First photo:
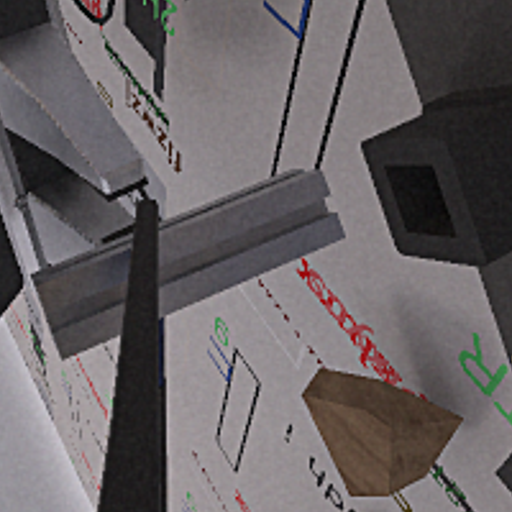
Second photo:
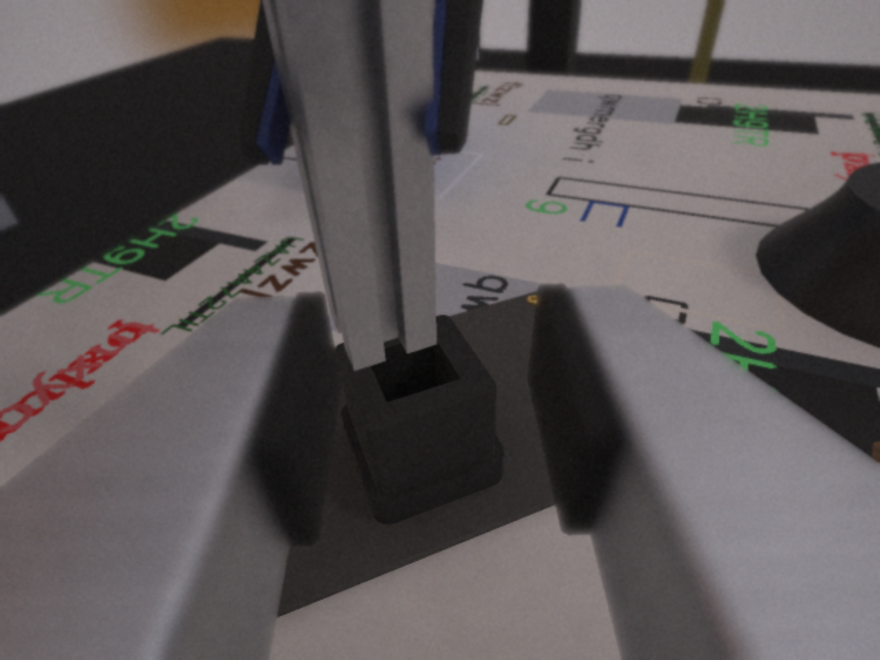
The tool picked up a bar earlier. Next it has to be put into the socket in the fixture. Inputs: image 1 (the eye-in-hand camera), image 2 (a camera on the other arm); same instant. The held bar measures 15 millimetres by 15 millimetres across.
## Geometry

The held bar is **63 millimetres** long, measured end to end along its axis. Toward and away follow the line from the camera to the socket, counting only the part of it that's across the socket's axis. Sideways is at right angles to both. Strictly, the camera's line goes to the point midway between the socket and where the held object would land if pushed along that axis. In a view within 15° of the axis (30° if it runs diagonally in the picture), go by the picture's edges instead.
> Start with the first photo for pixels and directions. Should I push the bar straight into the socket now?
Not yet. Tilt the bar's tail end 3° toward the bottom of the picture and 8° toward the viewer, pivoting on its tip. Move the bar 9 mm toward the bottom of the picture and 6 mm toward the viewer. Then slide it straight in.

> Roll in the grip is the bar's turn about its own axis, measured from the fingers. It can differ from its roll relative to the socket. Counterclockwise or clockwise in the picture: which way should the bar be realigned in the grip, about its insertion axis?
clockwise

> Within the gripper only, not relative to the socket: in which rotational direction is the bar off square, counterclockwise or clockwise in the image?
Counterclockwise
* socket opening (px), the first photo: [419, 200]
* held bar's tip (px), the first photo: [318, 201]
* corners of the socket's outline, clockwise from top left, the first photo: [383, 165], [432, 165], [457, 238], [406, 232]
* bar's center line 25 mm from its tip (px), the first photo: [216, 244]
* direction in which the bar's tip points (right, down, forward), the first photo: [0.91, -0.32, 0.24]
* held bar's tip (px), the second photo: [381, 328]
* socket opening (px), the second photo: [411, 366]
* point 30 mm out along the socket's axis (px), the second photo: [397, 245]
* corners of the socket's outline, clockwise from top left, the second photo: [365, 354], [432, 334], [460, 378], [386, 402]
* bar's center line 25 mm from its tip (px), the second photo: [367, 210]
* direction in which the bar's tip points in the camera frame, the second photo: [0.00, 0.69, 0.73]
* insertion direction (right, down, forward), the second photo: [0.05, 0.78, 0.63]
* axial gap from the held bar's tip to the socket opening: 19 mm
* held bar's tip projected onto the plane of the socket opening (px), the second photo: [393, 401]
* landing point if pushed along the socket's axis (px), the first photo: [384, 170]

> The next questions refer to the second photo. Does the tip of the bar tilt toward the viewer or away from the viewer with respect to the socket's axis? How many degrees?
8° away

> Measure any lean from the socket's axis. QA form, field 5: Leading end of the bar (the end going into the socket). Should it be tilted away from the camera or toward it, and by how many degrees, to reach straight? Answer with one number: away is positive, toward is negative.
-8°
